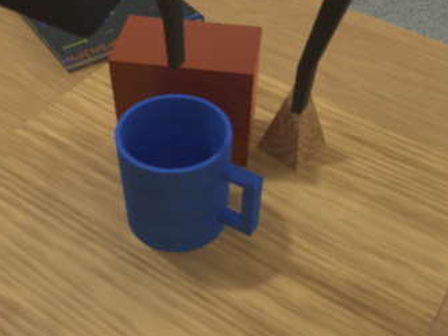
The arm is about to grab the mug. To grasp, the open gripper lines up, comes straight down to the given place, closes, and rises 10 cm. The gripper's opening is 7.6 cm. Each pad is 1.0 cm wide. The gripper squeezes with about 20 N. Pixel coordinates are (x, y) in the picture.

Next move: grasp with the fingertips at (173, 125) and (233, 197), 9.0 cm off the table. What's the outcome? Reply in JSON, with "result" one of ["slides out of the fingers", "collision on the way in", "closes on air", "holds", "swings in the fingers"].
{"result": "closes on air"}
